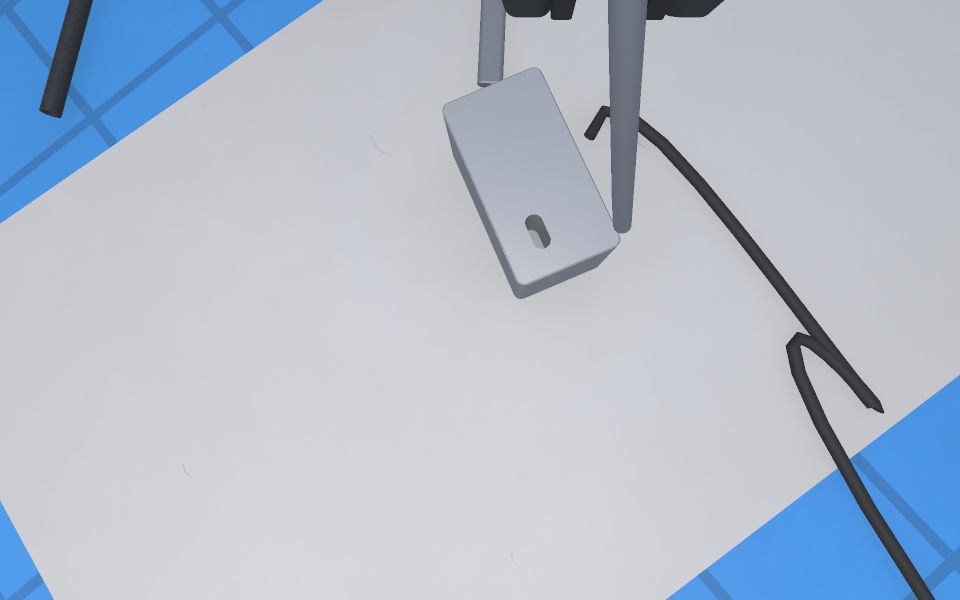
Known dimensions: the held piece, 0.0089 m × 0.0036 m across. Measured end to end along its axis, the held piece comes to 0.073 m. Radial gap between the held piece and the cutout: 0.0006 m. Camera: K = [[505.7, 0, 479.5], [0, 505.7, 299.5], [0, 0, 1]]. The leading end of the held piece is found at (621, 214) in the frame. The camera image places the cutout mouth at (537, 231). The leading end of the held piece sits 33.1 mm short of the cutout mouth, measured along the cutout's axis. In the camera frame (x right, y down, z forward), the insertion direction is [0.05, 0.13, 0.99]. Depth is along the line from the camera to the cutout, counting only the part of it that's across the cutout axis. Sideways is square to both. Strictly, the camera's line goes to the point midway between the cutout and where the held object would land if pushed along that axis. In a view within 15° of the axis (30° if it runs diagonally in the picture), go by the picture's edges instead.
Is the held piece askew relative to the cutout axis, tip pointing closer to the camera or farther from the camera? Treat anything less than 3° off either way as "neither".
neither

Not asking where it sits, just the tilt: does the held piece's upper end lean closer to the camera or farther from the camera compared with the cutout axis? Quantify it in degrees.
1° farther

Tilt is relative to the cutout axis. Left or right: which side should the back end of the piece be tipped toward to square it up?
Right

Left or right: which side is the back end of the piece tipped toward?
Left

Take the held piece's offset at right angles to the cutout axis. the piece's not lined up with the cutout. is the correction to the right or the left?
to the left

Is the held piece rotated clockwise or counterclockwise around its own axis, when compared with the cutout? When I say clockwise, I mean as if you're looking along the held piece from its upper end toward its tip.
clockwise

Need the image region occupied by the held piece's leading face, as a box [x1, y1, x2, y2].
[614, 196, 628, 231]

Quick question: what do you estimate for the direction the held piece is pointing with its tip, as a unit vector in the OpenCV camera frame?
[0.25, 0.25, 0.93]

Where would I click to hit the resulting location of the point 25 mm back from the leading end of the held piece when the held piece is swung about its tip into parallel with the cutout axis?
(657, 167)

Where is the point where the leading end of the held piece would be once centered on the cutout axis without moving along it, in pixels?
(548, 190)

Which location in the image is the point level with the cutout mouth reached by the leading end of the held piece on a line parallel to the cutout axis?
(593, 250)

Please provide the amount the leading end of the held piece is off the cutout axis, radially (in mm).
15.9
